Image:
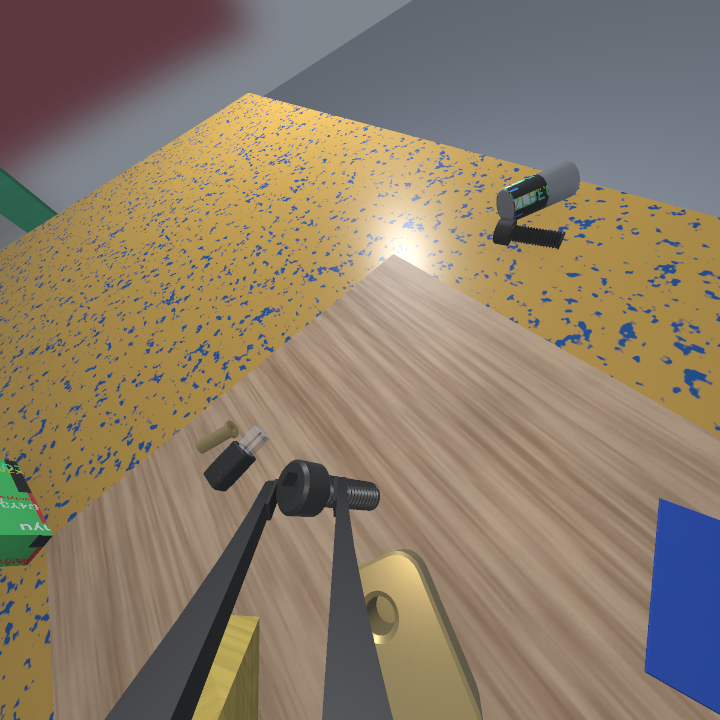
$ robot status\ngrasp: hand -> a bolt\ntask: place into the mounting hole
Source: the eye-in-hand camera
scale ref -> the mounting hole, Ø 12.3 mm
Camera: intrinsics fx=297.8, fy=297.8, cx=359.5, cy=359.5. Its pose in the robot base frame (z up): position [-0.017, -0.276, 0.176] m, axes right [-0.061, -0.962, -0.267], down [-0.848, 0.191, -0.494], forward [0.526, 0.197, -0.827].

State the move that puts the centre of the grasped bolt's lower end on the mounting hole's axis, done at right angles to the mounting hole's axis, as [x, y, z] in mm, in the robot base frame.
[-42.7, 2.3, 0.0]
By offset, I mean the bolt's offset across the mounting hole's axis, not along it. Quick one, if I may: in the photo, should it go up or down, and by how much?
Down, 42.7 mm
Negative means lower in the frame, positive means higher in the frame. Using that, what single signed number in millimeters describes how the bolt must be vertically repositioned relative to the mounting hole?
-42.7 mm
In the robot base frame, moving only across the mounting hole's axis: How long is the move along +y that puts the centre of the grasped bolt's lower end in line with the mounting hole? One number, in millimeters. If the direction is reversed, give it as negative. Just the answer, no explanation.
2.3
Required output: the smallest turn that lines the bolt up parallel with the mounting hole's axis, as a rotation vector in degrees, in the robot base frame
[26, -1, 0]
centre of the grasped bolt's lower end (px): (370, 496)
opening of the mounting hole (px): (378, 616)
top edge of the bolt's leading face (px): (370, 482)
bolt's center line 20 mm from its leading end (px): (338, 492)
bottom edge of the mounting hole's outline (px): (379, 637)
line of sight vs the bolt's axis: 40°
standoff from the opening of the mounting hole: 8.7 mm
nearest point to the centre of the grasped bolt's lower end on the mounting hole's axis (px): (373, 621)
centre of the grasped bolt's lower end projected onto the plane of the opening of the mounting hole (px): (374, 498)
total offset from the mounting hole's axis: 42.7 mm
